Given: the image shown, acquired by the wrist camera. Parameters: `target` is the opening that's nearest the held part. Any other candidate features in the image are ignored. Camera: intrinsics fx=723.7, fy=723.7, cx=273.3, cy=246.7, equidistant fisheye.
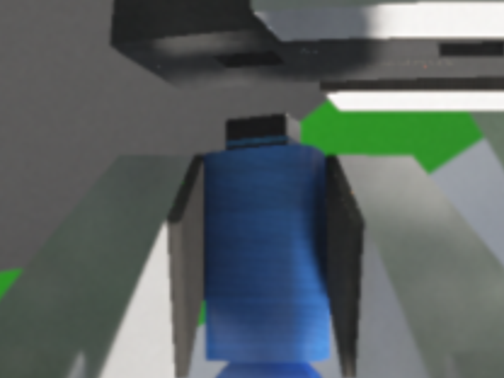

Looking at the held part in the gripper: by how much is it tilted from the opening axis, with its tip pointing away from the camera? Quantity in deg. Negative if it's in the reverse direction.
1
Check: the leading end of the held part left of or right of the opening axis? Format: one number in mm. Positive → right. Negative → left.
2.8
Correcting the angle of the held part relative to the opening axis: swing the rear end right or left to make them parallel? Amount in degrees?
2° left
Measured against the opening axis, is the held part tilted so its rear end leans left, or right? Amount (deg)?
2° right
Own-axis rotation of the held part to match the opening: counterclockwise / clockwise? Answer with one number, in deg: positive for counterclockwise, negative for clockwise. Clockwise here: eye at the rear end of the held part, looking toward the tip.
-2
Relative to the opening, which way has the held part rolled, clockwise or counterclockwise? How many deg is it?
2° counterclockwise
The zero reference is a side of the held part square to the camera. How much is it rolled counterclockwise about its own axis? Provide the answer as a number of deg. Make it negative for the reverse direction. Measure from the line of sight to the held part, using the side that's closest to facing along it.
20
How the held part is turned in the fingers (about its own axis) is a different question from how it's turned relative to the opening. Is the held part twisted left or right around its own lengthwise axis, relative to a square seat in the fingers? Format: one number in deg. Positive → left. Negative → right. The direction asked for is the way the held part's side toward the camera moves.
20
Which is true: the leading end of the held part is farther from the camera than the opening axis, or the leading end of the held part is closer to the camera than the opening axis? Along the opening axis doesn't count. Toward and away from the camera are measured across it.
Closer
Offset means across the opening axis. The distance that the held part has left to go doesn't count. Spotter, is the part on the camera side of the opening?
Yes
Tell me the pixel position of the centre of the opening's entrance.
[249, 59]
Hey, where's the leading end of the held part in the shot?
[263, 120]
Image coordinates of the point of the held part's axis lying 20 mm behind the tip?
[265, 238]
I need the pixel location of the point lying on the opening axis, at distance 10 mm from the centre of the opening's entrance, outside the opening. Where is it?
[247, 114]
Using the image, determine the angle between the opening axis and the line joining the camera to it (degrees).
73
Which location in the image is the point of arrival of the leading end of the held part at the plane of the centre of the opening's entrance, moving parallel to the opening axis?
[265, 54]
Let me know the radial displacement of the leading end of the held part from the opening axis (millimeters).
4.3
